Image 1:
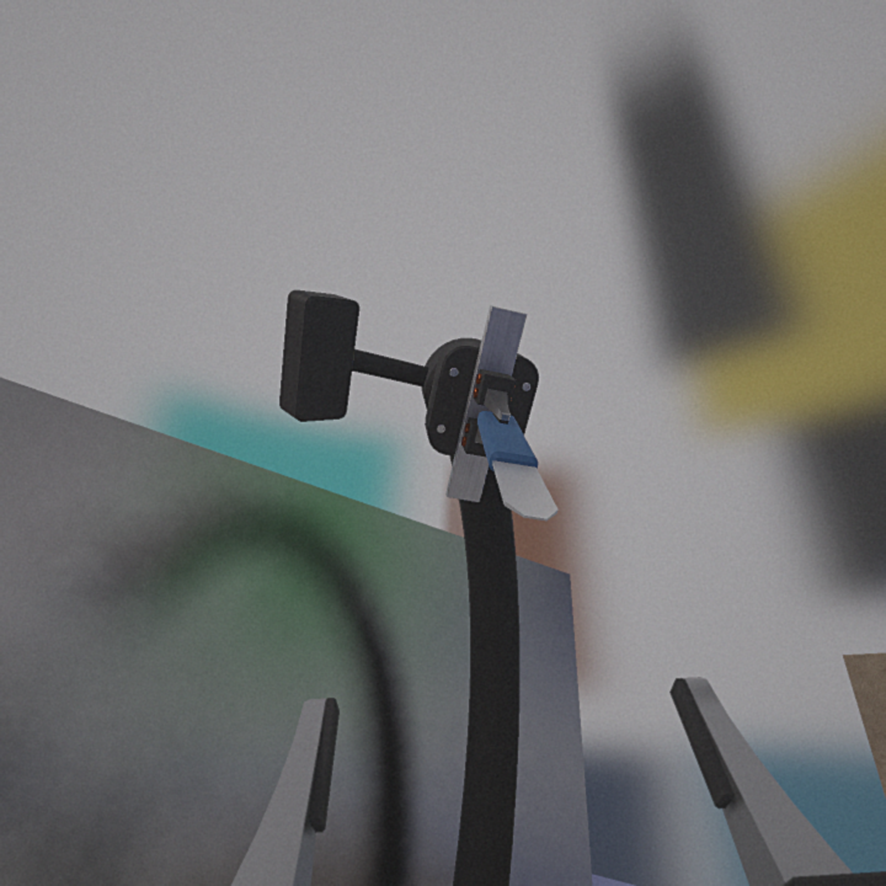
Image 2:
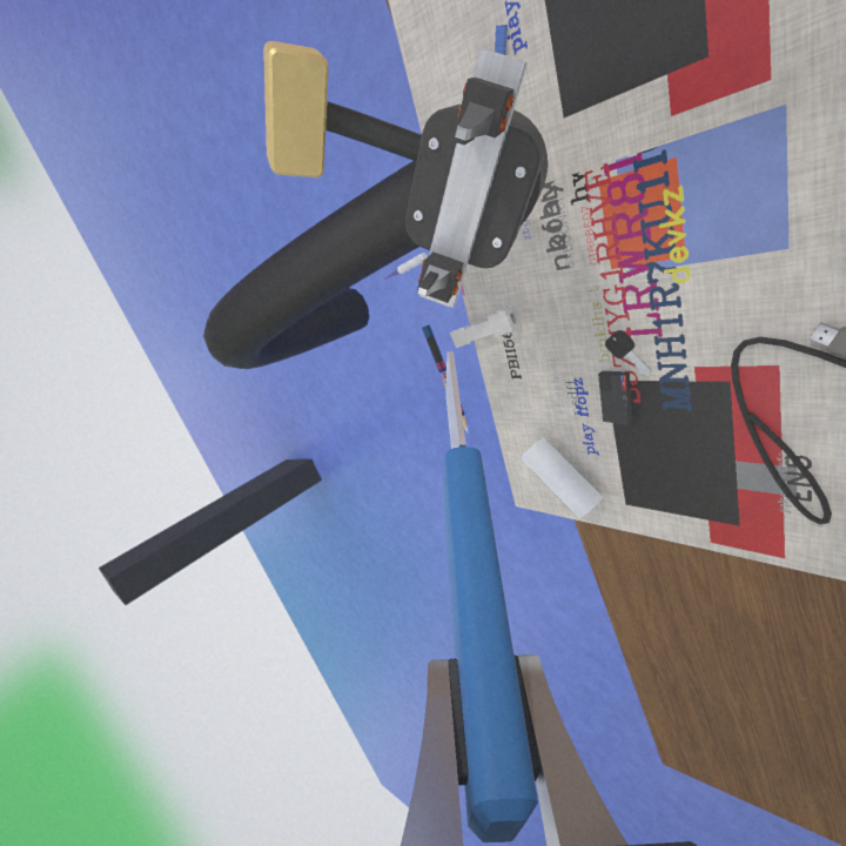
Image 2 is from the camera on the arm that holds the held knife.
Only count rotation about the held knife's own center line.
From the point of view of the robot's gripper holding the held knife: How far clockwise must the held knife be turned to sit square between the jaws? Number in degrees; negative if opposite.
-3
